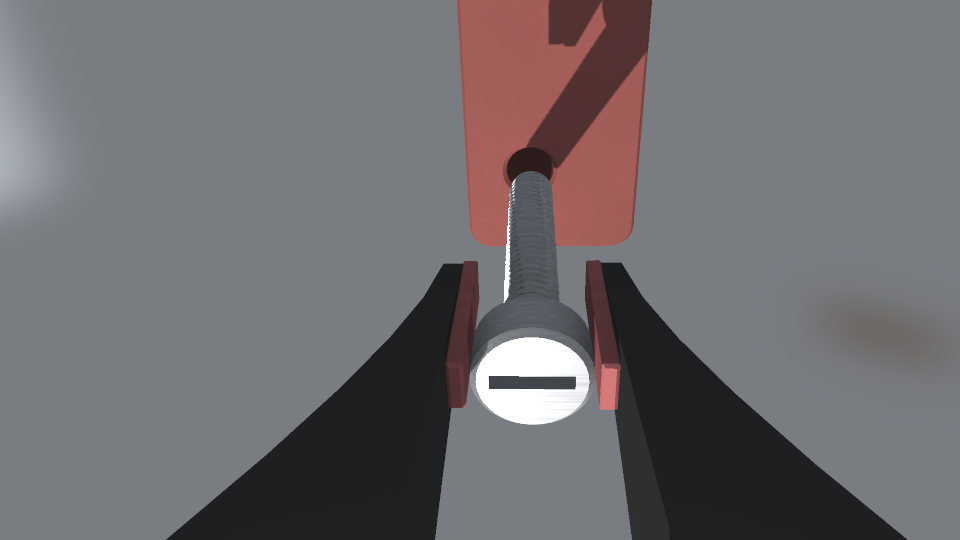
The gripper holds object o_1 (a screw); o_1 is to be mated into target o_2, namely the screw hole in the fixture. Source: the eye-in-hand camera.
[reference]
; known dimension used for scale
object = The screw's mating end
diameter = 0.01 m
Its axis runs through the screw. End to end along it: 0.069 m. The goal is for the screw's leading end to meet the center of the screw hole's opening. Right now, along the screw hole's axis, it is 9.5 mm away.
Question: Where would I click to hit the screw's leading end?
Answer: [530, 189]

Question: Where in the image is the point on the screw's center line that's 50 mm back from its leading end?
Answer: [531, 311]

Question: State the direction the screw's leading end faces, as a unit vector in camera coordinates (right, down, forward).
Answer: [0.06, -0.52, 0.85]

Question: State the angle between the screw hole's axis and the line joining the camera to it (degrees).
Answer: 23°

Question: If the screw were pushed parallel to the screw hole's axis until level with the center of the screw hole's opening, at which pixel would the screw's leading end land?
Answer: [530, 173]

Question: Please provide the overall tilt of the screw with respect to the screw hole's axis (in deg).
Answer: 0°
